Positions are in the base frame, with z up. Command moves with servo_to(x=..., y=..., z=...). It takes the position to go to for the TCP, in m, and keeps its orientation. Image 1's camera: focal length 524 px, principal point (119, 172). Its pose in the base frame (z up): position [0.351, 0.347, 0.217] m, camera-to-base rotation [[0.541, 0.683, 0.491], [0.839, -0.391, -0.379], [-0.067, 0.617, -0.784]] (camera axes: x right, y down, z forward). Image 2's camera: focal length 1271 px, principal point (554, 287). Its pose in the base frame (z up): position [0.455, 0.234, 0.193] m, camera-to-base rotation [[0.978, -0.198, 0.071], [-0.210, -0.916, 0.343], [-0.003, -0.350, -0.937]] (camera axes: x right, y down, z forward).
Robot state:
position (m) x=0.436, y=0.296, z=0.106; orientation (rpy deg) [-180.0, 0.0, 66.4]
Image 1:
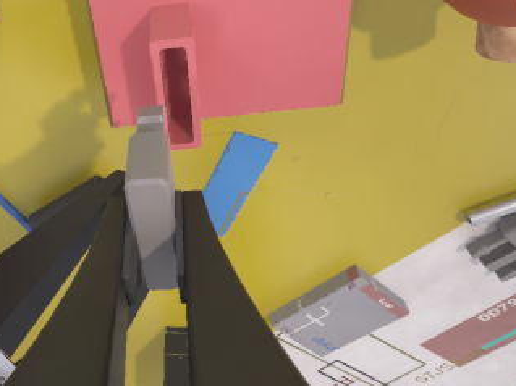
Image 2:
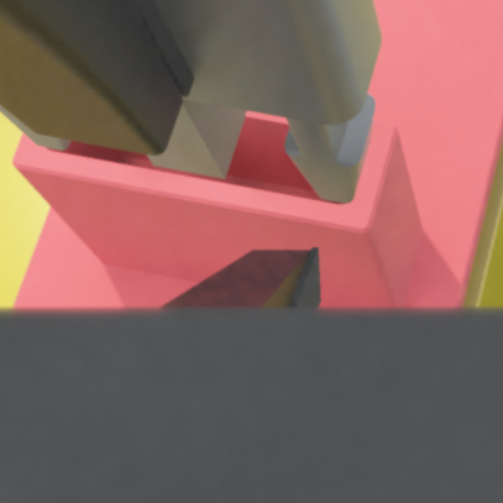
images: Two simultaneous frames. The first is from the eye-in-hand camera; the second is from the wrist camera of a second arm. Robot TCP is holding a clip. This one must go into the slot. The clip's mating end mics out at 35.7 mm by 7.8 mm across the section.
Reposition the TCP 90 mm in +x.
servo_to(x=0.526, y=0.296, z=0.106)

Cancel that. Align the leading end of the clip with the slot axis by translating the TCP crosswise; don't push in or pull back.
servo_to(x=0.433, y=0.306, z=0.106)

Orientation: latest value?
[-180.0, 0.0, 66.4]
